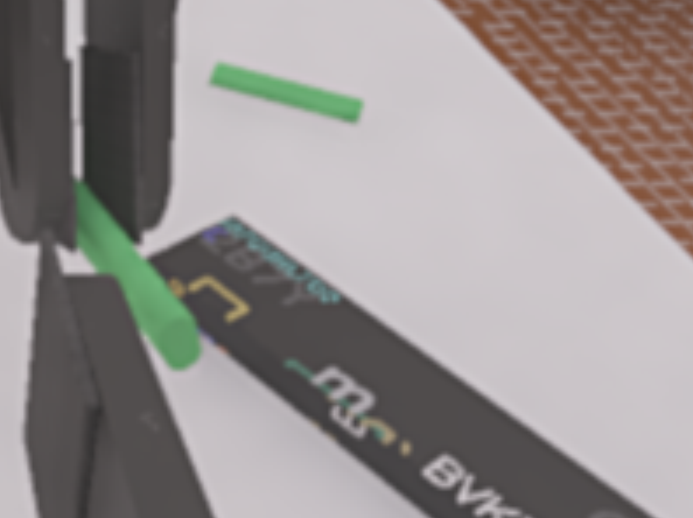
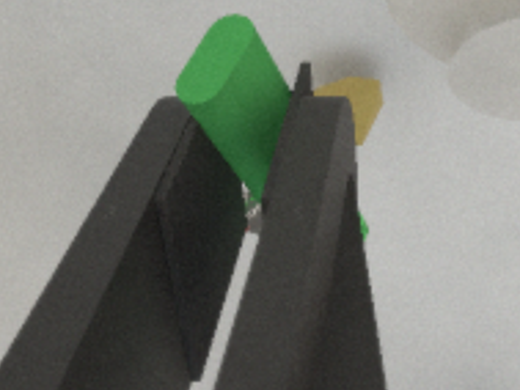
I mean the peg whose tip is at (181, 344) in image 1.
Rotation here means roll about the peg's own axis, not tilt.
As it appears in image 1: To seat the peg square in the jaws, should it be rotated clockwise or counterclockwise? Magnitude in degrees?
Clockwise, 23.1 degrees
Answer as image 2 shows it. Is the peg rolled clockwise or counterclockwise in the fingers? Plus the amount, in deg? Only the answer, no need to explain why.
Clockwise, 23.1 degrees
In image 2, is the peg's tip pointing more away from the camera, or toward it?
Away
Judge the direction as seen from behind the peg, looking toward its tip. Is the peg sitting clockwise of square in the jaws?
Yes
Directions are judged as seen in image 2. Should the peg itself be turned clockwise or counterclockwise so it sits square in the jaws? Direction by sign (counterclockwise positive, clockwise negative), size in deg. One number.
23.1
